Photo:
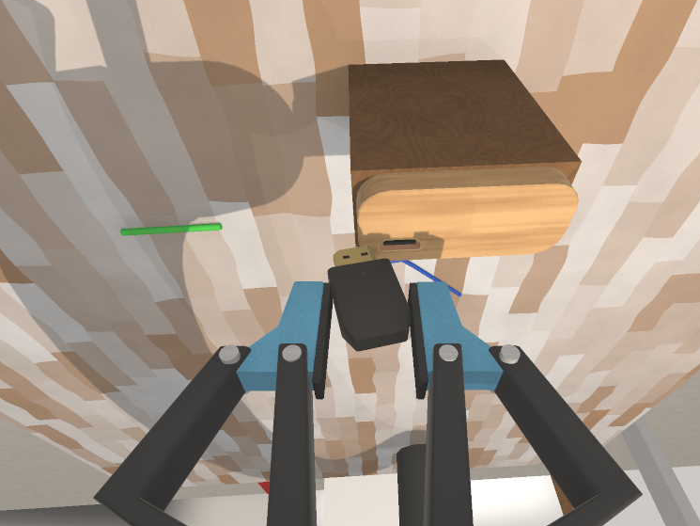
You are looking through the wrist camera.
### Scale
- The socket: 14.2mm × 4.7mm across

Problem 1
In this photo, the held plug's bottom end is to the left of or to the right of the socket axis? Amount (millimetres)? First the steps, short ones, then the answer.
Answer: Tip at (352, 252), socket at (400, 244)
Gap along the axis ≈ 1.5 mm
Pushed straight in, it lands at (352, 249)
Its miss has a component of 47.4 px to the left
Scale that way ≈ 2.89 px/mm
Offset = 47.4 / 2.89 = 16.4 mm
Final answer: 16.4 mm left
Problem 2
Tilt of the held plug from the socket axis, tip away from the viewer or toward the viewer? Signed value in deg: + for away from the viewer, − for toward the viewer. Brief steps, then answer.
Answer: If it were straight, the held plug would be seen about 44° from end-on
It's seen about 43° from end-on
Its back end leans 44 - 43 = 1° toward the viewer, so its tip points away from the viewer
Final answer: +1
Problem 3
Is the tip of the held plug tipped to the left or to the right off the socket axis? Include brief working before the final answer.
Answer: Tip at (352, 252)
30 mm back along its center line: (374, 319)
If it were straight, that would be at (354, 324)
The difference has a component of 20.7 px to the right
At about 3.43 px/mm, that's 20.7 / 3.43 = 6.0 mm
Its back end leans asin(6.0 / 30) = 12° that way, so its tip points to the left
Final answer: Left
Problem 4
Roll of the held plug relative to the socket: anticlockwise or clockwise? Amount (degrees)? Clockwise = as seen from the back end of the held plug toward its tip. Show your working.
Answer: Across its tip, its midline runs from (332, 255) to (372, 249)
Matched to the socket, that would run from (332, 256) to (372, 248)
So it's rolled about 2° clockwise
Final answer: 2 deg clockwise
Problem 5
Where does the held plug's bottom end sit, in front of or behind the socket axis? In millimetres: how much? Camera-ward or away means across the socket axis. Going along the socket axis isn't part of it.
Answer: 0.2 mm behind
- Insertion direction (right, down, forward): [-0.05, -0.74, 0.67]
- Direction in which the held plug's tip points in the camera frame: [-0.25, -0.69, 0.68]
